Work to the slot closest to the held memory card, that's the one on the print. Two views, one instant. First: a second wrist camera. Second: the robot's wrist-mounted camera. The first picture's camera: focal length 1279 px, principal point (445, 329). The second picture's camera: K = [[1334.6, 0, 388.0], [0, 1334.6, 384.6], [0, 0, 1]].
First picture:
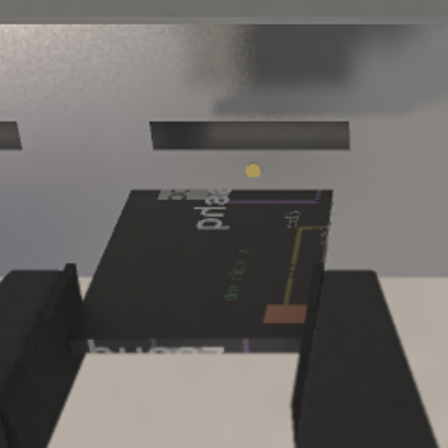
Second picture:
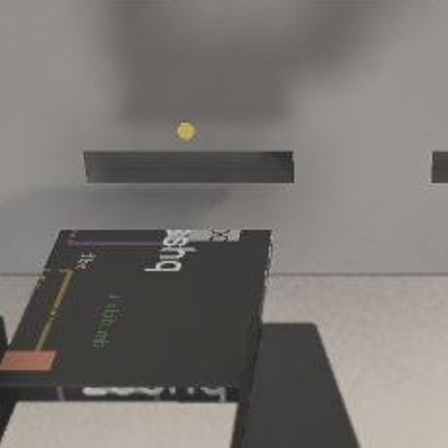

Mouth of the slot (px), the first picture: (250, 135)
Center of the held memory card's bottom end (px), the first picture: (233, 196)
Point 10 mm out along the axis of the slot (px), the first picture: (240, 169)
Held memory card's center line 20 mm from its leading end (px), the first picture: (207, 283)
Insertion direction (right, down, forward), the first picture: [0.00, -0.55, 0.84]
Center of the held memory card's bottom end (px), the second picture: (167, 237)
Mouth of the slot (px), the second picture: (189, 167)
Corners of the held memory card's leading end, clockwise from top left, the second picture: (61, 228), (272, 229), (273, 245), (63, 245)
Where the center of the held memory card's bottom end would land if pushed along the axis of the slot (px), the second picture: (187, 170)
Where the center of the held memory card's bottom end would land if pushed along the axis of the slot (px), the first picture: (252, 132)
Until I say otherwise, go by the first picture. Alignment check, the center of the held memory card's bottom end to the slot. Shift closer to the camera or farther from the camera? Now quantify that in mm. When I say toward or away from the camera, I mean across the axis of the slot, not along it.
0.5 mm farther
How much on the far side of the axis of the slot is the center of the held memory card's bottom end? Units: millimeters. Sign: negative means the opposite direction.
-0.5
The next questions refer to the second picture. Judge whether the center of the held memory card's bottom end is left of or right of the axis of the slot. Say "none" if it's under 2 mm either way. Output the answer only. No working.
none
